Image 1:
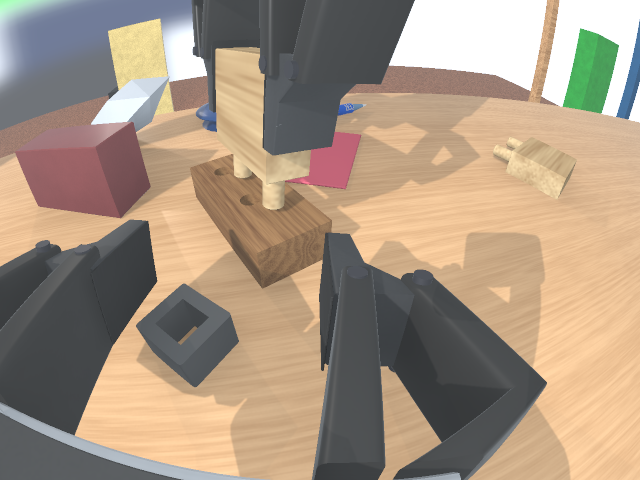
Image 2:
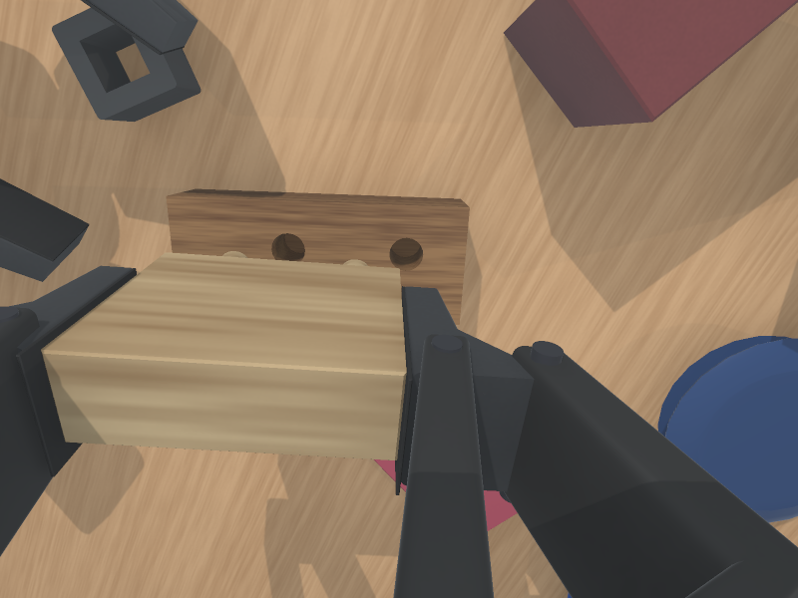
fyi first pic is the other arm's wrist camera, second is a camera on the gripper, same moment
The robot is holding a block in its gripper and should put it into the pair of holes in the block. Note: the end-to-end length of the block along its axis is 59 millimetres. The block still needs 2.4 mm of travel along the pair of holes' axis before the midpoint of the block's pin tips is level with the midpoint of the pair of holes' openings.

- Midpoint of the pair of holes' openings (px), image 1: [235, 184]
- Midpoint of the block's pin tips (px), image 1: [256, 188]
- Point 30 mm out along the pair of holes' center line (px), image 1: [227, 123]
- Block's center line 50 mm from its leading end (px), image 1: [258, 72]
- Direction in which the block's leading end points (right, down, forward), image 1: [-0.08, 0.82, 0.57]
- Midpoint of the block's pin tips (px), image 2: [296, 269]
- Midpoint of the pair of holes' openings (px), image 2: [347, 252]
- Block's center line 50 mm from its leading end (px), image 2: [244, 377]
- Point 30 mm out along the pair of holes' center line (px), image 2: [332, 285]
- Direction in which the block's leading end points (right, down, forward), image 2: [0.00, -0.41, 0.91]
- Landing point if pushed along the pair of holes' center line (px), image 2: [297, 267]
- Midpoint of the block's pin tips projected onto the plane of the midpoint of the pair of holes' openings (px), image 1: [257, 193]
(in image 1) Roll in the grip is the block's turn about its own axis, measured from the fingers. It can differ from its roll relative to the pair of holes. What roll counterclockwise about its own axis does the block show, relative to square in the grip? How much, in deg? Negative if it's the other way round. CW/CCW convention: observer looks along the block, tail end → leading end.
0
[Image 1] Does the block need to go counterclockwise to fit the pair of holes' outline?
Yes
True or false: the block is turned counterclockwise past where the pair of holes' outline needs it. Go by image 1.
False
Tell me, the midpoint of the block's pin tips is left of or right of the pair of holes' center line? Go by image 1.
Right
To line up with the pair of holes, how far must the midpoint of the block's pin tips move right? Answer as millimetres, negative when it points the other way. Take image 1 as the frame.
-9.3
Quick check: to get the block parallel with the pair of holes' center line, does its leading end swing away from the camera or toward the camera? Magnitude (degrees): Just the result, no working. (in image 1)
Away, 4°
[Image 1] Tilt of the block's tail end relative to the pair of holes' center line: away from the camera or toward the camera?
Away
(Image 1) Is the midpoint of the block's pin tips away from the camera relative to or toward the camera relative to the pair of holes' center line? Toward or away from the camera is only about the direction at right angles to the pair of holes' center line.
Toward
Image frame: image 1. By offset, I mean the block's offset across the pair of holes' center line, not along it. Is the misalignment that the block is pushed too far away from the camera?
No
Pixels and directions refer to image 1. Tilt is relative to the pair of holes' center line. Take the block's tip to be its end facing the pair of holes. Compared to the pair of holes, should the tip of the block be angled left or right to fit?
Right.
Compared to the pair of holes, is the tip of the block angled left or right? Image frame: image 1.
Left.
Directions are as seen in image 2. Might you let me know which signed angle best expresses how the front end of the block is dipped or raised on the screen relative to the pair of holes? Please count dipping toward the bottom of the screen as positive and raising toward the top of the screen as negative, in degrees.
-6°
